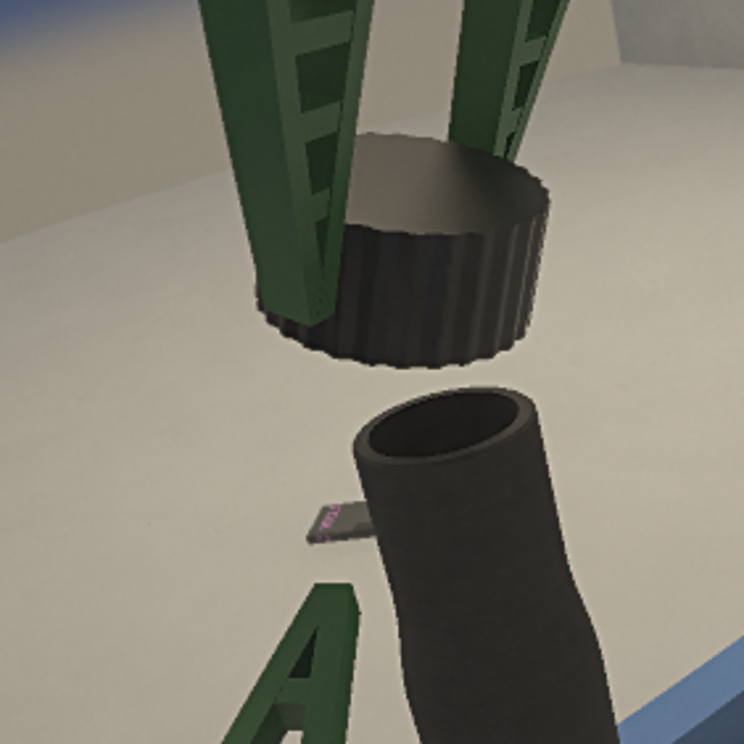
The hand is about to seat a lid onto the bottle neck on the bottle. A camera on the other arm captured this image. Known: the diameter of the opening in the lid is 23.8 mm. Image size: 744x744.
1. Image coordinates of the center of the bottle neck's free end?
[442, 423]
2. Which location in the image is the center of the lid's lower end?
[393, 302]
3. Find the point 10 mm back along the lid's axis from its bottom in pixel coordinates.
[403, 215]
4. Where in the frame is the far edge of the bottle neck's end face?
[434, 392]
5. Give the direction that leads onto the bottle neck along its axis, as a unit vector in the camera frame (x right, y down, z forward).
[0.16, 0.90, 0.41]
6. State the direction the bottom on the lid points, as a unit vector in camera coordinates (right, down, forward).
[-0.18, 0.85, 0.50]
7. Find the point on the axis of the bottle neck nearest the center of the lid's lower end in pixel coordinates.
[411, 285]
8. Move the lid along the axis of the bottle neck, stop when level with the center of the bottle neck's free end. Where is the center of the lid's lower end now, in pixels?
[426, 444]
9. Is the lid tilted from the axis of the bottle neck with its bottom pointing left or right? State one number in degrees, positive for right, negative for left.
-18
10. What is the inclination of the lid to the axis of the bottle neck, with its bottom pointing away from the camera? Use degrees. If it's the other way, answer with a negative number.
+11
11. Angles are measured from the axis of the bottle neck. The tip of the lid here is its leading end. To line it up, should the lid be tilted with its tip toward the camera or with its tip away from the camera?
Tilt it 11° with its tip toward the camera.
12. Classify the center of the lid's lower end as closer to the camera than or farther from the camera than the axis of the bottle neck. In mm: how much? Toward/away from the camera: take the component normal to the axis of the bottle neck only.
closer, 5.2 mm
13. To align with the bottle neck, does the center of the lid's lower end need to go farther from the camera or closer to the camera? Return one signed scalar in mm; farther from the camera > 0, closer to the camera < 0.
+5.2
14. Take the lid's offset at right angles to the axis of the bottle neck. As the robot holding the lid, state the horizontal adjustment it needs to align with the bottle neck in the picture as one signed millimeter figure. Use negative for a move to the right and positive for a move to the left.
-2.3 mm
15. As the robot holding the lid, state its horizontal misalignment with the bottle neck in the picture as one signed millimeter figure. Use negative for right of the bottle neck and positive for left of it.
+2.3 mm
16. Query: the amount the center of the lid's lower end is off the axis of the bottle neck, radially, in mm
5.7 mm
